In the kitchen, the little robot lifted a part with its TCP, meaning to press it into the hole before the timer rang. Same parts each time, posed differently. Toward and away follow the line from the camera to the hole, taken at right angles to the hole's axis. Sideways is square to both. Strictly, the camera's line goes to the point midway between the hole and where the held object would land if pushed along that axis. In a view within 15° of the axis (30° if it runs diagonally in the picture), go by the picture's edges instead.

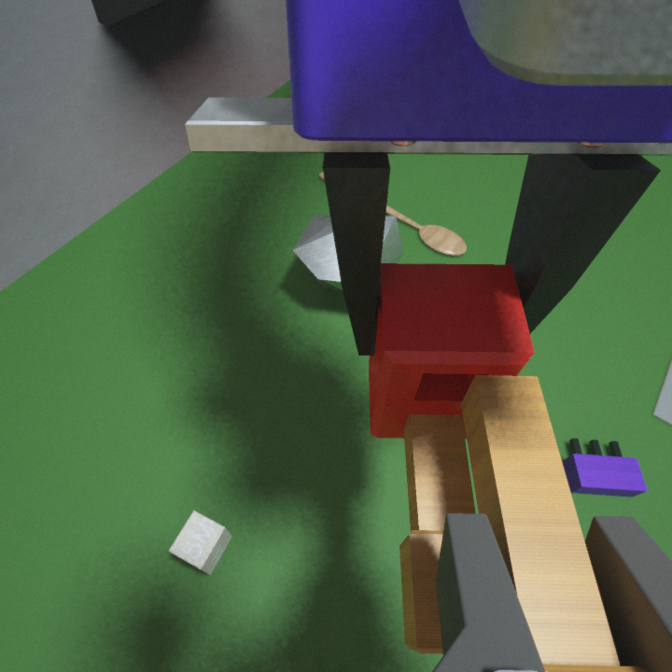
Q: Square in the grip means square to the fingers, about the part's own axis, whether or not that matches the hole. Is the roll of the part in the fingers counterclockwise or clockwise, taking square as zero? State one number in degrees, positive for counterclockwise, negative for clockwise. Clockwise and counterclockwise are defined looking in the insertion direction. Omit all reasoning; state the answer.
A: 0
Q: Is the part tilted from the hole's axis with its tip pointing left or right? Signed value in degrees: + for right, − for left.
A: -1
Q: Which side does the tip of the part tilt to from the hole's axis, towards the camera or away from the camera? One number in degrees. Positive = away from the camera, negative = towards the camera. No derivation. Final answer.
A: +4
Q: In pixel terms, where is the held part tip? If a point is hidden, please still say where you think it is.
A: [497, 390]
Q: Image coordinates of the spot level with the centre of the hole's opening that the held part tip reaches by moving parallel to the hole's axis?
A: [496, 388]
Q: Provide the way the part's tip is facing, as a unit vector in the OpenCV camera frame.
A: [0.02, -0.81, 0.59]

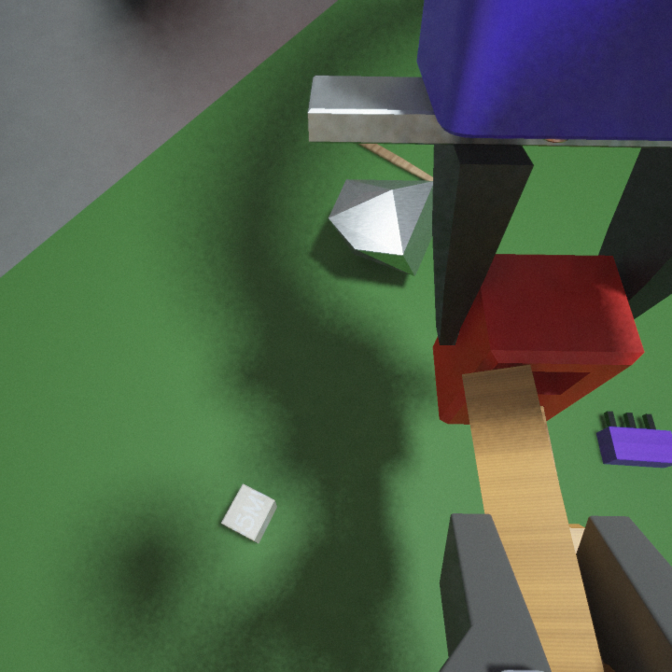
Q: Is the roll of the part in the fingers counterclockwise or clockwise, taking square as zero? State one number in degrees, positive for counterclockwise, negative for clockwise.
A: +19
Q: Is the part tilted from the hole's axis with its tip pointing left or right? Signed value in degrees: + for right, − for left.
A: -2
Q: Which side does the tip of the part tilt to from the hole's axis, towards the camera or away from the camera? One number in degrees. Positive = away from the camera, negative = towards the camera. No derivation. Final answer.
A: -2
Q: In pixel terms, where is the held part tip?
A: [495, 380]
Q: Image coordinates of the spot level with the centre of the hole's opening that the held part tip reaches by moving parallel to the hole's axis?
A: [495, 376]
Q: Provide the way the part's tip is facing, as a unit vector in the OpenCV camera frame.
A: [-0.03, -0.90, 0.44]

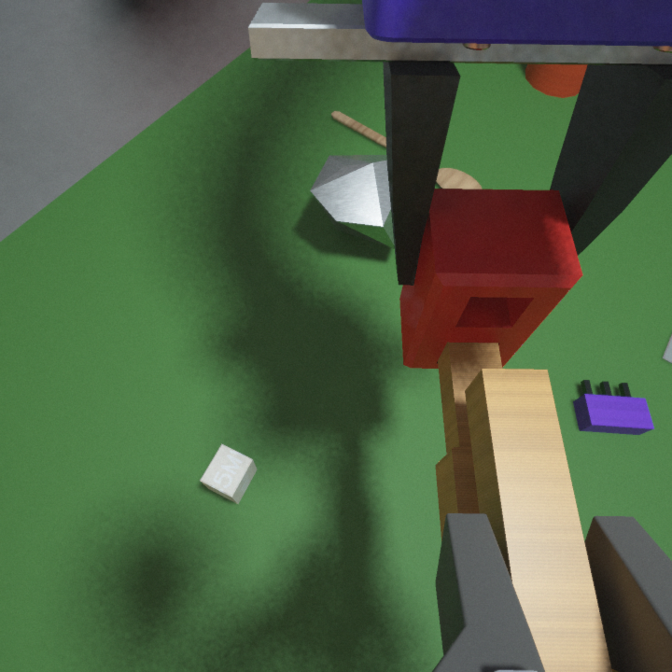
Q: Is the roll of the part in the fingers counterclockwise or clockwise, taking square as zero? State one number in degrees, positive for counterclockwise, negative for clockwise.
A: 0
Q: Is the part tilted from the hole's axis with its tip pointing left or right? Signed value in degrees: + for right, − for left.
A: 0
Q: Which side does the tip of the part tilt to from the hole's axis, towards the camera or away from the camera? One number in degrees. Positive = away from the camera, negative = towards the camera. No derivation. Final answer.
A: 0
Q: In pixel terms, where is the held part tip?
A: [503, 380]
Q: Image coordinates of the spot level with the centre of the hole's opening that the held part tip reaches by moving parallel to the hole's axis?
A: [492, 313]
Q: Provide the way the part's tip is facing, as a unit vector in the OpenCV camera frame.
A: [0.02, -0.89, 0.45]

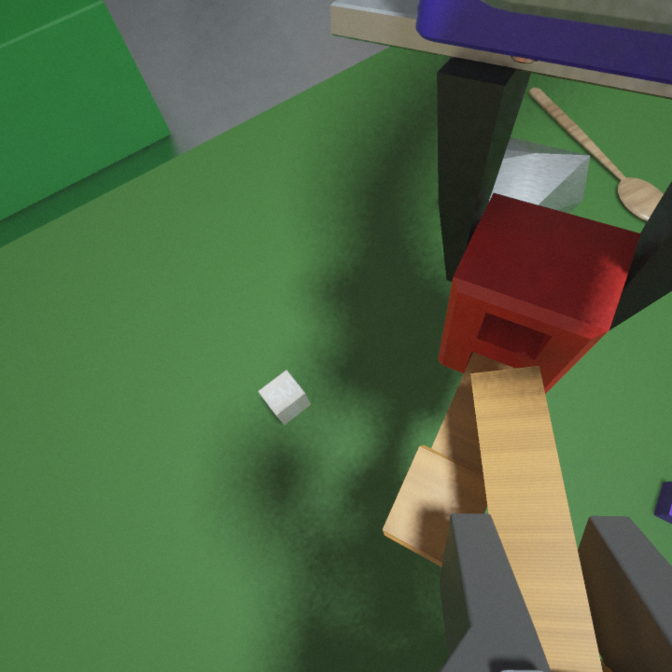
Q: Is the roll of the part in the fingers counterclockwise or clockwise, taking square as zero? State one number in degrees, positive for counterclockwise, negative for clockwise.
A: +21
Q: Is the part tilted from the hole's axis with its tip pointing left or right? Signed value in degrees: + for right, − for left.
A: -27
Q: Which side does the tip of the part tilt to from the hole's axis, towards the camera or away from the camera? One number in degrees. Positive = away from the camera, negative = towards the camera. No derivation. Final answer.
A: +2
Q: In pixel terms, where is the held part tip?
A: [505, 381]
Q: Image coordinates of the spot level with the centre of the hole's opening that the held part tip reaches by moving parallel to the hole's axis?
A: [521, 341]
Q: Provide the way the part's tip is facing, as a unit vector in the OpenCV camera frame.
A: [0.02, -0.89, 0.45]

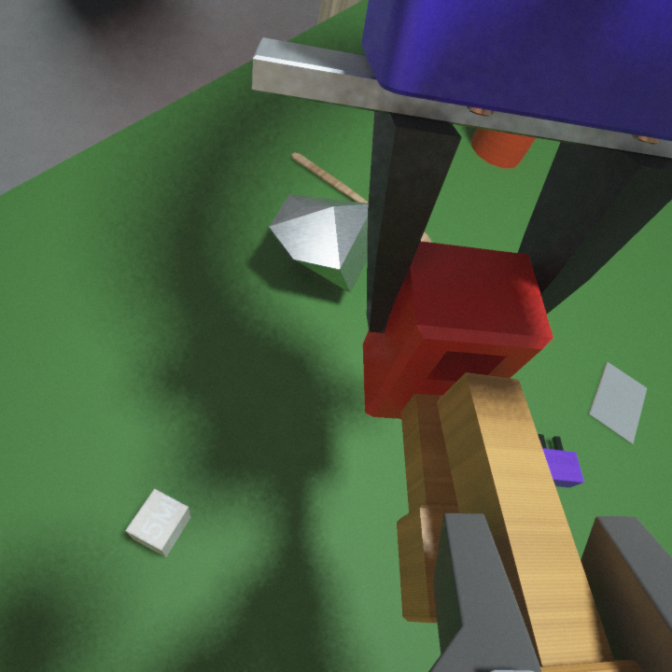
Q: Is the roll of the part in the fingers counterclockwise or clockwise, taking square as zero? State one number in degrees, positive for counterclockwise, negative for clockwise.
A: -17
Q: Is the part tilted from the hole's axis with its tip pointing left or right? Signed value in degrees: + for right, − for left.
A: -4
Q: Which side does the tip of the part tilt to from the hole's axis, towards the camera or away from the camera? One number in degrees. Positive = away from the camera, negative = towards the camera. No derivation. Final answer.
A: +3
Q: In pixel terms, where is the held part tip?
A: [476, 390]
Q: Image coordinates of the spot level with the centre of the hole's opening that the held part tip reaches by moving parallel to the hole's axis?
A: [472, 368]
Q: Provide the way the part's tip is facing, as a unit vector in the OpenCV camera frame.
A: [-0.05, -0.81, 0.59]
